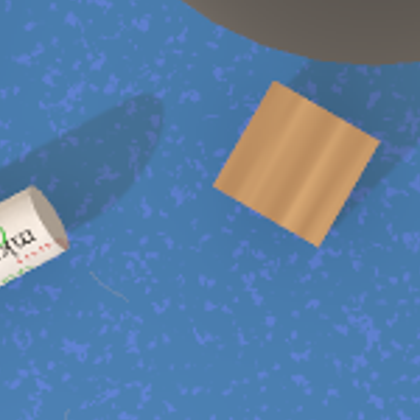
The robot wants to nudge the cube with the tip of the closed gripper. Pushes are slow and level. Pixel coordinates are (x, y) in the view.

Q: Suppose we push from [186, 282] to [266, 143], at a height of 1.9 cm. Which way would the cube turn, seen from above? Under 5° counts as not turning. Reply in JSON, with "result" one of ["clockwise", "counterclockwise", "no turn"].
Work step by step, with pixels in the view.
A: In the view, it goes mostly up.
The center of mass is at [298, 165].
The push's line passes left of the center of mass.
Pushing up, left of the center of mass, turns it clockwise.
Answer: {"result": "clockwise"}
